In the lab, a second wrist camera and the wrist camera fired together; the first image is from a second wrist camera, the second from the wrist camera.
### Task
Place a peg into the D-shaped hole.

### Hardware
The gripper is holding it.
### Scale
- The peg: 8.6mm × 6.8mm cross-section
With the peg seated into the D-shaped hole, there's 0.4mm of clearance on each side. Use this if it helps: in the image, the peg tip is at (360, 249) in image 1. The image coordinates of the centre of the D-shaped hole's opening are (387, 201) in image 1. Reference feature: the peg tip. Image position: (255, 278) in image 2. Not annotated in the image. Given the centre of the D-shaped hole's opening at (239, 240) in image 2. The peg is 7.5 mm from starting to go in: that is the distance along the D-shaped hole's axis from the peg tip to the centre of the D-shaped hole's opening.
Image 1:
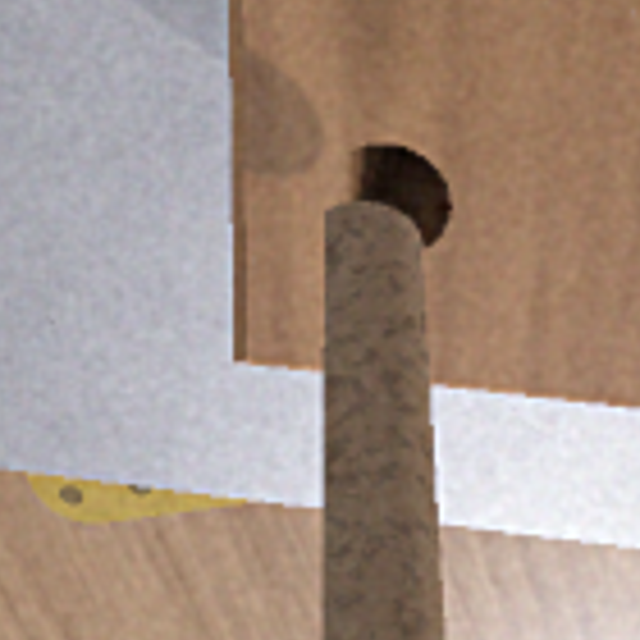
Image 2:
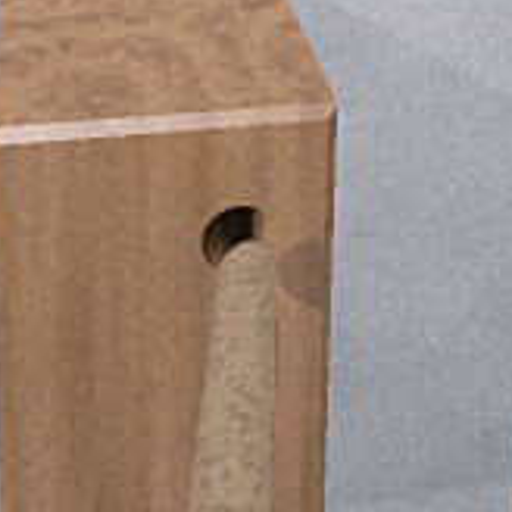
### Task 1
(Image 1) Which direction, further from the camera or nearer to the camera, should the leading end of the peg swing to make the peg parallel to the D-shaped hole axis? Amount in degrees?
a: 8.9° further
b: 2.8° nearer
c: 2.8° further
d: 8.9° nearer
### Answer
a
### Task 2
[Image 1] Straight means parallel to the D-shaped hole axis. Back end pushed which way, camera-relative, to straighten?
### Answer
Toward the camera.
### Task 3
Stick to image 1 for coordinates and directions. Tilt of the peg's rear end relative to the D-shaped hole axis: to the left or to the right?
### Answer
right
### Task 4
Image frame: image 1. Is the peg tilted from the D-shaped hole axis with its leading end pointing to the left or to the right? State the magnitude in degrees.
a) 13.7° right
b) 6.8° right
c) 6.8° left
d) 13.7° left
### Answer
d
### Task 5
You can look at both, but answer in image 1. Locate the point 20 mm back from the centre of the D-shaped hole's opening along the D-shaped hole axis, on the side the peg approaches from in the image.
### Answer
(336, 346)
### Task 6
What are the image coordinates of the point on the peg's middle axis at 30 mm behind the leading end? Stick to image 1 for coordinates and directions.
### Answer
(366, 605)
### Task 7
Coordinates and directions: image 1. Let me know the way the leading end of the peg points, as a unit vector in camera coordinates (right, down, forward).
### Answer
[-0.04, -0.66, 0.75]
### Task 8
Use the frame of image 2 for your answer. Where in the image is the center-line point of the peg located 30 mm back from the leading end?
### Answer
(246, 425)
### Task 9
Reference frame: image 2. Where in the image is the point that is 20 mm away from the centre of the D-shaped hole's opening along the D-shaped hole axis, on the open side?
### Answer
(268, 354)
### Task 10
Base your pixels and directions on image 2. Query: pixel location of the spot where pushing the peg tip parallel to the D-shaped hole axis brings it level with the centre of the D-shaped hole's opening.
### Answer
(245, 239)
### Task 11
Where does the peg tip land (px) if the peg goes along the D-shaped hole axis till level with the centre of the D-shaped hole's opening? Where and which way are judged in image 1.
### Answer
(378, 200)
